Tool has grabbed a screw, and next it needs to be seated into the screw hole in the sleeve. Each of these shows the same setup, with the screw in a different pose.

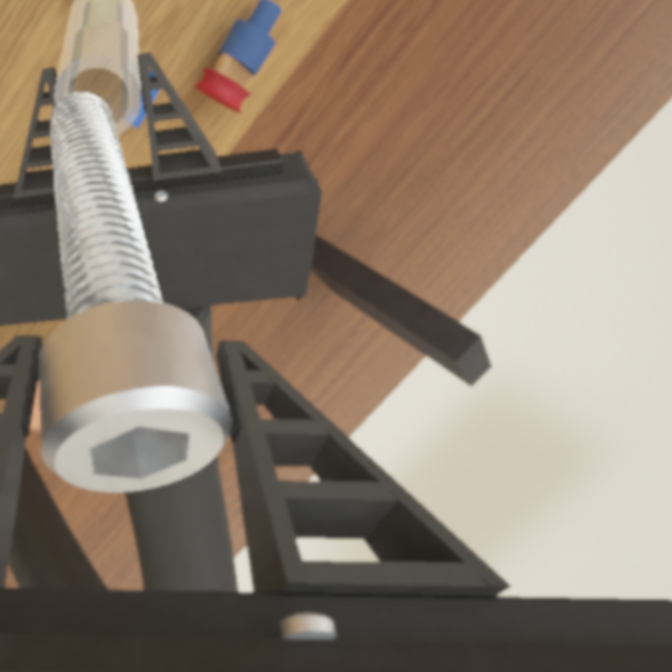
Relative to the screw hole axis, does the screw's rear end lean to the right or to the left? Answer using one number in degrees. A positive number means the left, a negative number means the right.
-7.7

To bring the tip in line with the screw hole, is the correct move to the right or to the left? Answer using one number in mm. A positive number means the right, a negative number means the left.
4.6
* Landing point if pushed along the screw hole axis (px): [82, 106]

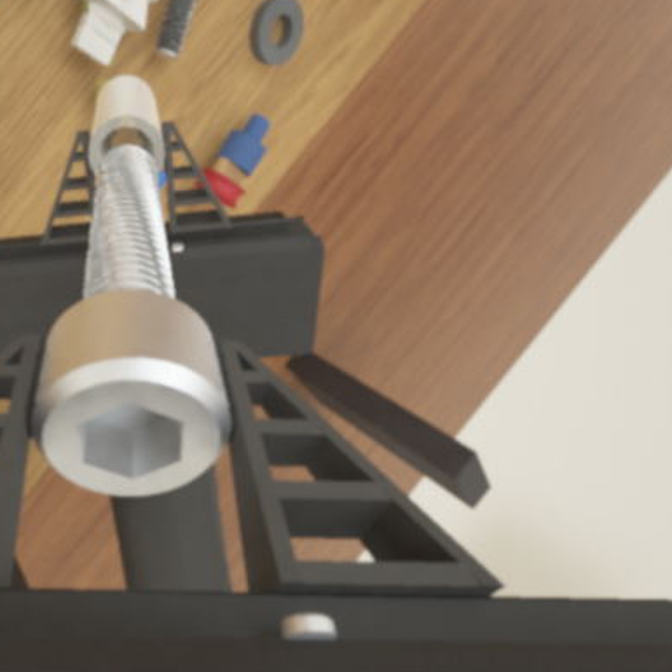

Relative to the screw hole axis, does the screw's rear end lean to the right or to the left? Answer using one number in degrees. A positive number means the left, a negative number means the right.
0.0

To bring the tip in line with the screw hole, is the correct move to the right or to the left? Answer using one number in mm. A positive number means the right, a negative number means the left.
0.0
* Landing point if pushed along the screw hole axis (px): [126, 154]

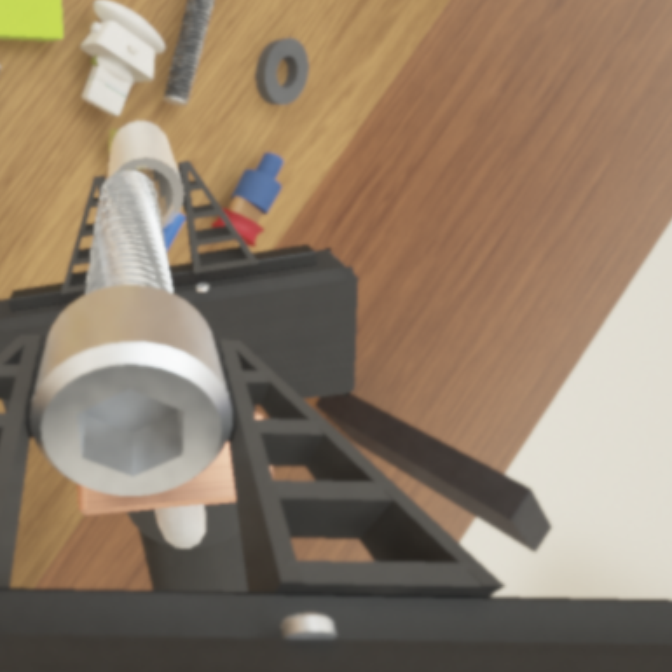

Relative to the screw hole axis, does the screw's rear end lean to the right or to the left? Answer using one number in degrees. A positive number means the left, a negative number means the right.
0.0

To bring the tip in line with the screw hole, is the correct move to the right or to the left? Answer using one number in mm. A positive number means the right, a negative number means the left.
6.0
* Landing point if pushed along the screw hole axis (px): [127, 191]

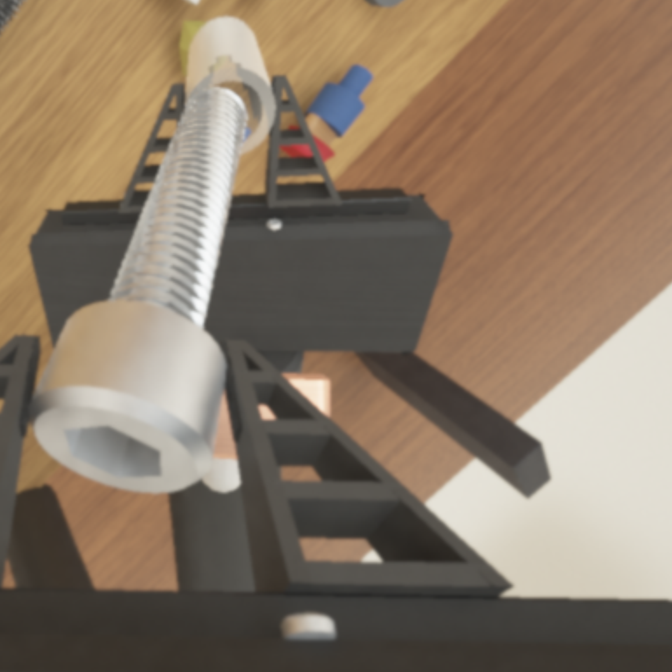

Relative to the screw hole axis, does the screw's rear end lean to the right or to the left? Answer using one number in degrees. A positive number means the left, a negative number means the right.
9.7

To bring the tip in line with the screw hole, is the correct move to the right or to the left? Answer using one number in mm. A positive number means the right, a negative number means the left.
4.5
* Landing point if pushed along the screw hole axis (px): [214, 111]

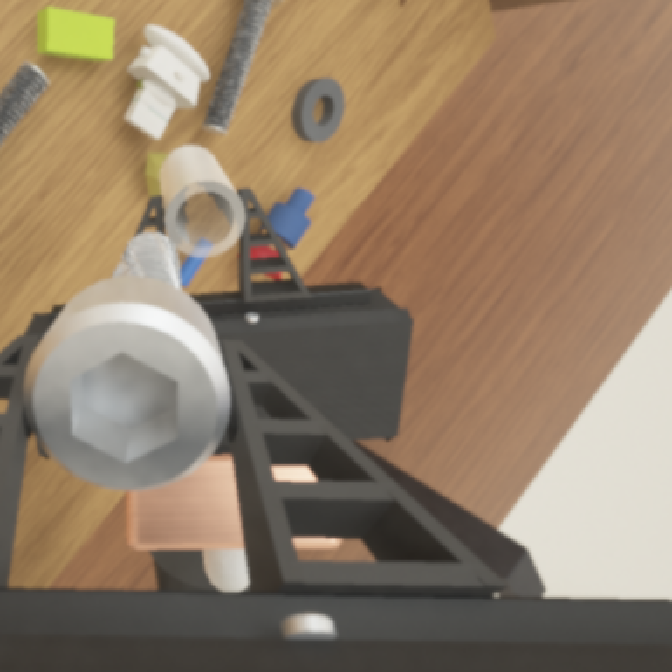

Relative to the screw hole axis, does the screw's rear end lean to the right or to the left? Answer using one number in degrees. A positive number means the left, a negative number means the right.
0.6

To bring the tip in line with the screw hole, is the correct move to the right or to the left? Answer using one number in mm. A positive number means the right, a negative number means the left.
21.2
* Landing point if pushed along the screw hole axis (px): [150, 255]

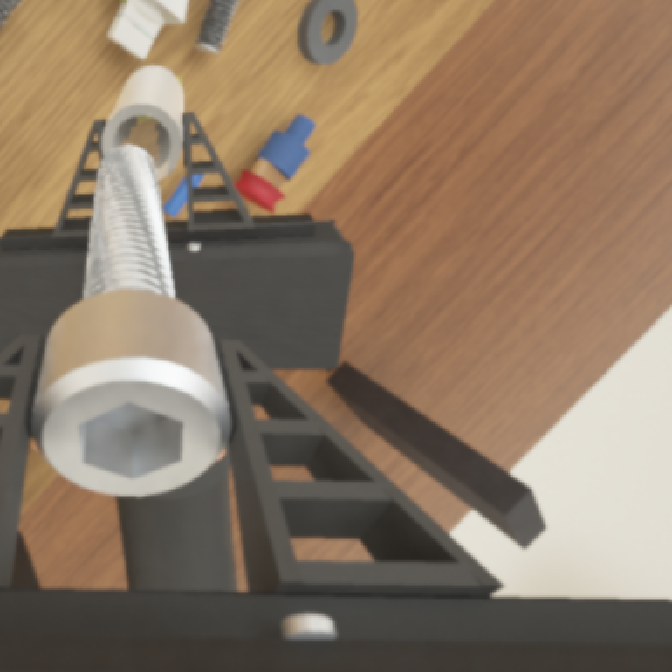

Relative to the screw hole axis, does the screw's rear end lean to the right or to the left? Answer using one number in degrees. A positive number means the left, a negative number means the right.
-5.8

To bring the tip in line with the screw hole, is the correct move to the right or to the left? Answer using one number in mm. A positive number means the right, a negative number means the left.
2.6
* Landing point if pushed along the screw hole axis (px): [130, 161]

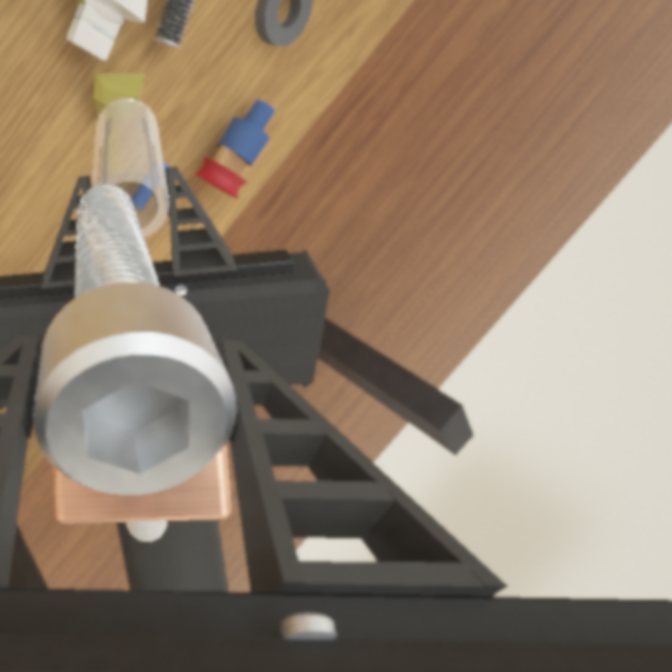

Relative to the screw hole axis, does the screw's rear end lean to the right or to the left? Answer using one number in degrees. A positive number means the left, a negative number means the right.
-3.6

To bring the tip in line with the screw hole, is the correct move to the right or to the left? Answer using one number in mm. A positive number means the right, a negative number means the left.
8.6
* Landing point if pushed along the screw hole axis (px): [105, 207]

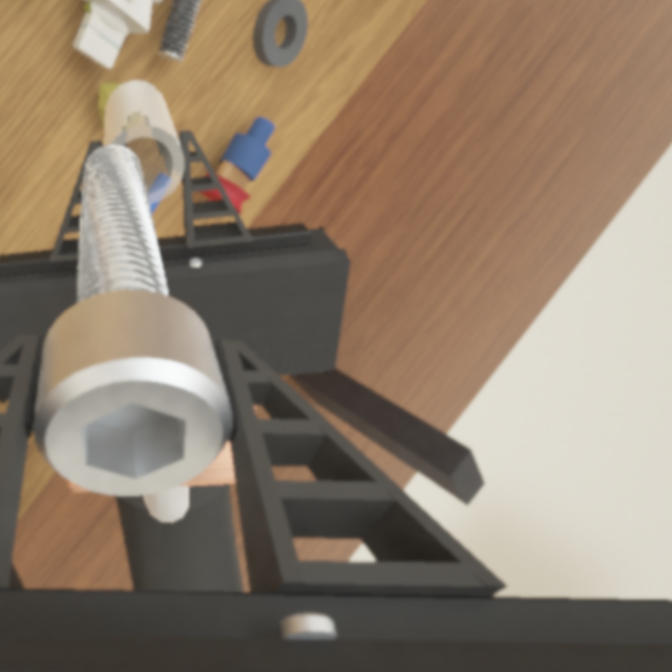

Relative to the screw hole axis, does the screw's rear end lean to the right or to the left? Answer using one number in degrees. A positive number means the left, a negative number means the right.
-1.6

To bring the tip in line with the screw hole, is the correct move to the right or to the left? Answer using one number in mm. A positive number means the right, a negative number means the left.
10.9
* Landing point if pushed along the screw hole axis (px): [112, 167]
